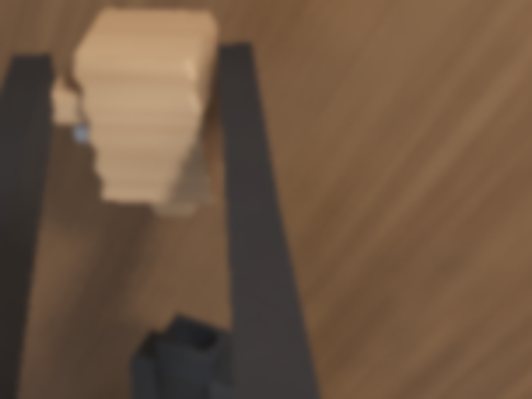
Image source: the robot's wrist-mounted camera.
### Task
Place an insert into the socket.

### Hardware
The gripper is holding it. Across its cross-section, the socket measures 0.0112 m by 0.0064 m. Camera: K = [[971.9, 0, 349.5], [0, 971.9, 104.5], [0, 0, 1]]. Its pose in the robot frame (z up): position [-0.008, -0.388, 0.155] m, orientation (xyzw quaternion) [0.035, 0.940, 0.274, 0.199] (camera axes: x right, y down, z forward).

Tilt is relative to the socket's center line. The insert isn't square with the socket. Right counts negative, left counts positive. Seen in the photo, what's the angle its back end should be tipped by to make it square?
-2.8°
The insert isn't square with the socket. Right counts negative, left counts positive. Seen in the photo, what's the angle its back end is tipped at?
2.8°
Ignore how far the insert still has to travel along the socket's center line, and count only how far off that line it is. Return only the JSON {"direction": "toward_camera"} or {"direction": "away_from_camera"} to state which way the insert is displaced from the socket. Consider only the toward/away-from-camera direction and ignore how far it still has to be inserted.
{"direction": "away_from_camera"}
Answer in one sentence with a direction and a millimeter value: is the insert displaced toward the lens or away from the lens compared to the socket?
It is displaced 5.4 mm away from the lens.
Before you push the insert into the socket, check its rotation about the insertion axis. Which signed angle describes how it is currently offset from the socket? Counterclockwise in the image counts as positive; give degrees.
+15.7°
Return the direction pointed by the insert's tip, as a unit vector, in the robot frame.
[0.16, 0.99, -0.02]
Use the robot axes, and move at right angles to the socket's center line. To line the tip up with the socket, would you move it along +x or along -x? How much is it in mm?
-x, 3.5 mm
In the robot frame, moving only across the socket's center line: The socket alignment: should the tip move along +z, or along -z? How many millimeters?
+z, 4.1 mm
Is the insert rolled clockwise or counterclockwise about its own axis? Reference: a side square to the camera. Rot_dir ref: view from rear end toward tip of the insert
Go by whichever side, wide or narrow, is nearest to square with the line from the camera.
Clockwise
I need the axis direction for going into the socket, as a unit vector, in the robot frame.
[0.23, 0.97, -0.04]
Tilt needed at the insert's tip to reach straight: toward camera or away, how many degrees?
Away, 2.8°
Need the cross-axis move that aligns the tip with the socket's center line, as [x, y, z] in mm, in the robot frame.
[-3.5, 1.0, 4.1]
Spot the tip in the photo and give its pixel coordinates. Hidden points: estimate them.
(175, 207)
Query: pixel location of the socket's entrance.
(193, 335)
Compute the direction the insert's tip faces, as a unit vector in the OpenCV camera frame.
[0.03, 0.82, 0.58]
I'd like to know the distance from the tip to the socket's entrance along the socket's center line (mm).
35.7 mm
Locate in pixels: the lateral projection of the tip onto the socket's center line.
(181, 224)
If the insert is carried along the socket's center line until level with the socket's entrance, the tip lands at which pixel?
(188, 318)
